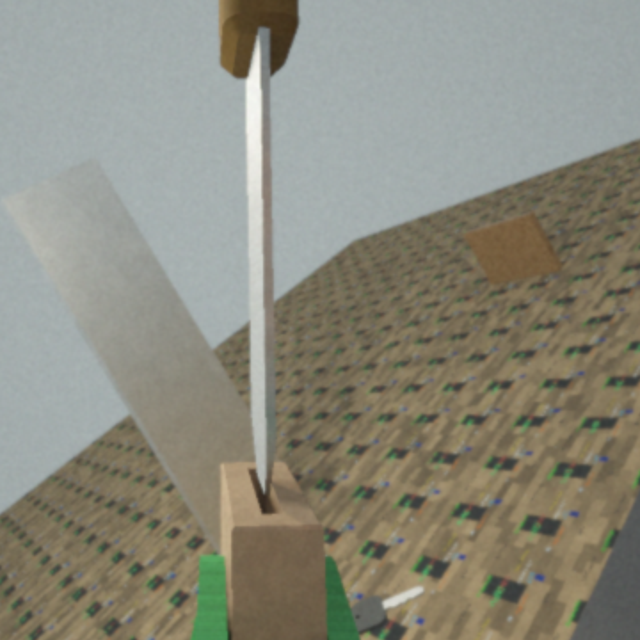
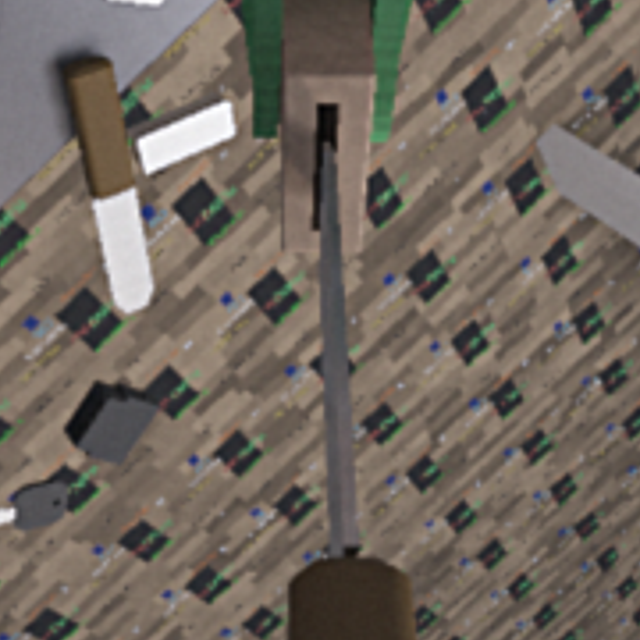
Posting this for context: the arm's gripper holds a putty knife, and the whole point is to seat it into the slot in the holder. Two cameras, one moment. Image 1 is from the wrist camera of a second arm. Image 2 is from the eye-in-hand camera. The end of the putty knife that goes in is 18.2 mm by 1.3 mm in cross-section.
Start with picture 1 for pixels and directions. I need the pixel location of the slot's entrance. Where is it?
(263, 488)

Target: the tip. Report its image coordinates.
(263, 484)

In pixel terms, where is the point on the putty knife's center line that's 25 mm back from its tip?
(260, 302)

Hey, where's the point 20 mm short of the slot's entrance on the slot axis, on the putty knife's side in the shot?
(261, 342)

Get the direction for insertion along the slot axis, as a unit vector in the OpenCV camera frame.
[0.01, 1.00, -0.08]

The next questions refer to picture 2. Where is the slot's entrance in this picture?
(324, 170)

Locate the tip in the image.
(325, 173)

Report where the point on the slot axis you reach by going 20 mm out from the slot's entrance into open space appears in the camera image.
(330, 282)

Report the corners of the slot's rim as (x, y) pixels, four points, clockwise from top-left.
(316, 103), (339, 103), (332, 231), (311, 231)

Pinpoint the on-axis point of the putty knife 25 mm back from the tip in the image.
(331, 317)

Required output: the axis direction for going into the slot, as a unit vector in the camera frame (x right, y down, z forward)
[0.01, -0.77, 0.64]

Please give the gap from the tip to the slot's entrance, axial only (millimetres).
1 mm

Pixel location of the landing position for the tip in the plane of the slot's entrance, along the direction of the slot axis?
(324, 170)

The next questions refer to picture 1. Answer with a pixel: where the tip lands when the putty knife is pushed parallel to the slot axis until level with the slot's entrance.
(263, 488)

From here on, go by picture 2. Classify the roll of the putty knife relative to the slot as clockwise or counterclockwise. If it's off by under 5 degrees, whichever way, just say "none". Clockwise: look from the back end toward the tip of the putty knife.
none
